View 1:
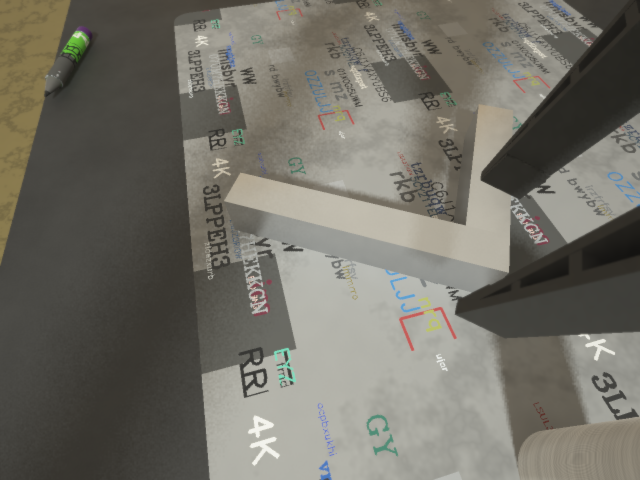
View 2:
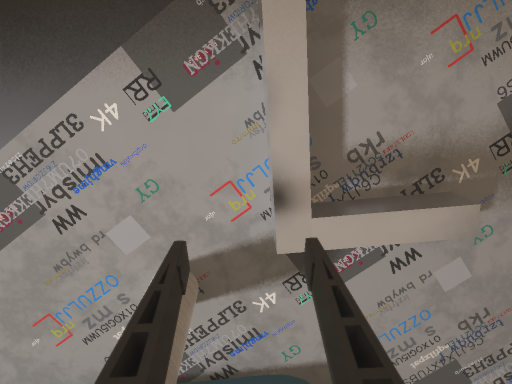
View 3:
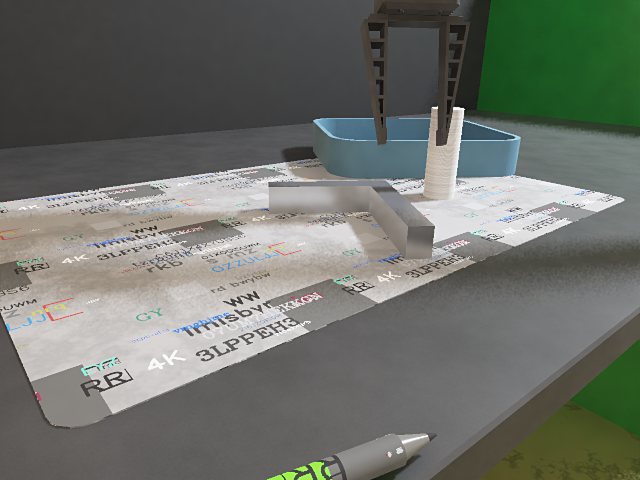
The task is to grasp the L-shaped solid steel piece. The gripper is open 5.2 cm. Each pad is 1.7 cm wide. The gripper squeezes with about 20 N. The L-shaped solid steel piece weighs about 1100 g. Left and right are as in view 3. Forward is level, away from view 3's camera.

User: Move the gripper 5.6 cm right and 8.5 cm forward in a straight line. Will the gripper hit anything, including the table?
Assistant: Yes
